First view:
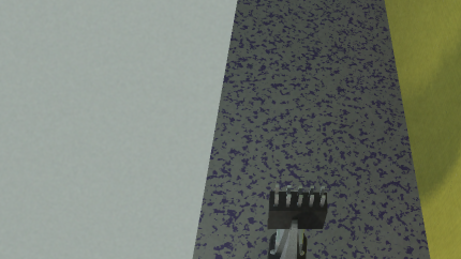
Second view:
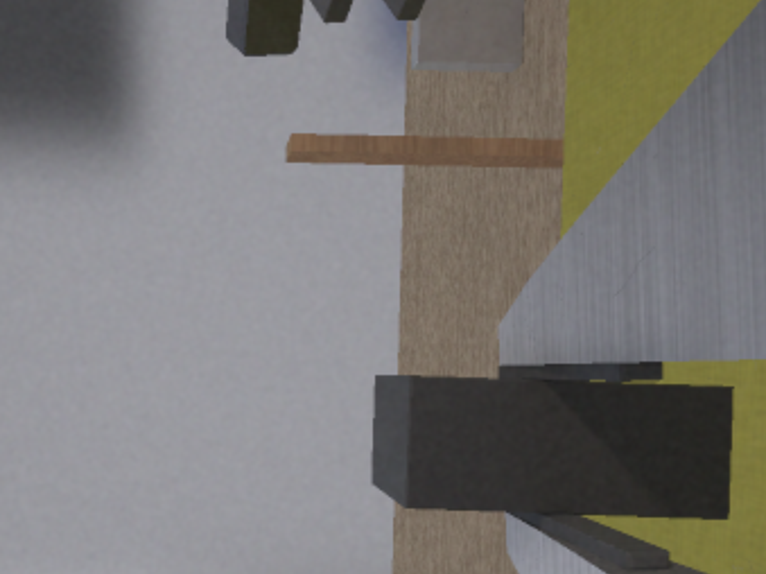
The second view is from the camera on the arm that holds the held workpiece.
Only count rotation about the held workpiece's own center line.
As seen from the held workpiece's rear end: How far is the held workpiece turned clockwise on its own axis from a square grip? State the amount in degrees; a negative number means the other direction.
4

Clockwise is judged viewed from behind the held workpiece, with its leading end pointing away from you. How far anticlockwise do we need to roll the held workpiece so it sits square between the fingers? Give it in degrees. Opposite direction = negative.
4

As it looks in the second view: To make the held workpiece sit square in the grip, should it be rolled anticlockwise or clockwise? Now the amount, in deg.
anticlockwise, 4°
